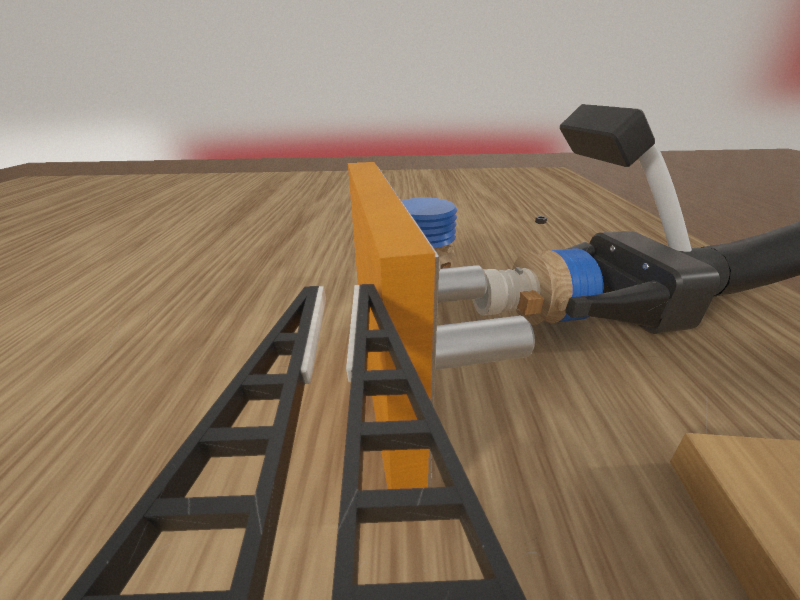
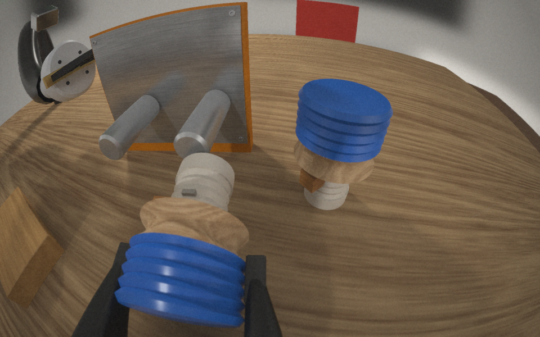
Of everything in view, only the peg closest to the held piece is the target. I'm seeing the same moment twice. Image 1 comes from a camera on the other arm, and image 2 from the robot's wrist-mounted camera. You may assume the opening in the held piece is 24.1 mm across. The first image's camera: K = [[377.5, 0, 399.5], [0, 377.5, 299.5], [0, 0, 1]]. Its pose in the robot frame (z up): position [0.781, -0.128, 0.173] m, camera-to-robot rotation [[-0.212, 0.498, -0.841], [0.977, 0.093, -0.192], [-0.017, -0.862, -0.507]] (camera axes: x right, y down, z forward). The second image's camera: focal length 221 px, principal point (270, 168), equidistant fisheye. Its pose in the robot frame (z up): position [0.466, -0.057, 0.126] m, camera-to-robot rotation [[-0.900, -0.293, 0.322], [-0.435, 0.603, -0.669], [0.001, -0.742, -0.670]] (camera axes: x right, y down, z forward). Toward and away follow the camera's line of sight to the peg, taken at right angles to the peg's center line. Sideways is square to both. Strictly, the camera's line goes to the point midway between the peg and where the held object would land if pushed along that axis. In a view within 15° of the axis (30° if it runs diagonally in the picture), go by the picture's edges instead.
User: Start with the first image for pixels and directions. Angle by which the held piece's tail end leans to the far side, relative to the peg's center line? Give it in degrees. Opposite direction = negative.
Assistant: 4.2

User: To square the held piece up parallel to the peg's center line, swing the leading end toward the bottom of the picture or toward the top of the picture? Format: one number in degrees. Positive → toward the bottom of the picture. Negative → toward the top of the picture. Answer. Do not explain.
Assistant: 1.1

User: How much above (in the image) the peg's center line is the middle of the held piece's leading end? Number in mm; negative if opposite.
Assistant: -8

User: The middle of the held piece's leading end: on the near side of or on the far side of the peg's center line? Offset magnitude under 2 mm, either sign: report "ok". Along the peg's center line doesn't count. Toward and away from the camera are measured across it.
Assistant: far side

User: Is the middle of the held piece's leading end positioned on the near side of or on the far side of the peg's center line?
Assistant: far side
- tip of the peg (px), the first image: (481, 281)
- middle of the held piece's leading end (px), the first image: (480, 292)
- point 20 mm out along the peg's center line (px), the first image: (509, 278)
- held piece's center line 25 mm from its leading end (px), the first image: (512, 290)
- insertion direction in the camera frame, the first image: [-0.98, 0.11, -0.15]
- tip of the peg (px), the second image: (189, 150)
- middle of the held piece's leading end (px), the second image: (207, 173)
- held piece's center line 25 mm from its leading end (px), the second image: (198, 208)
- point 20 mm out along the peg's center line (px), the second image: (177, 174)
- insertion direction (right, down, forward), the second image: [0.05, -0.67, 0.74]
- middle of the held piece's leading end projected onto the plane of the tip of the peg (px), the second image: (208, 169)
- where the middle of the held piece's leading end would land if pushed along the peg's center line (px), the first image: (475, 293)

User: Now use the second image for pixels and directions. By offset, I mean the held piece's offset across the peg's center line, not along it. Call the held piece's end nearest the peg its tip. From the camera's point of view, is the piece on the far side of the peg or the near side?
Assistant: The far side

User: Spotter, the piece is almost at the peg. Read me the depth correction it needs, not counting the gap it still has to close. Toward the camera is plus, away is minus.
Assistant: +8 mm

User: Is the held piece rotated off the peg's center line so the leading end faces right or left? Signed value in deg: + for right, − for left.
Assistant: -4.2
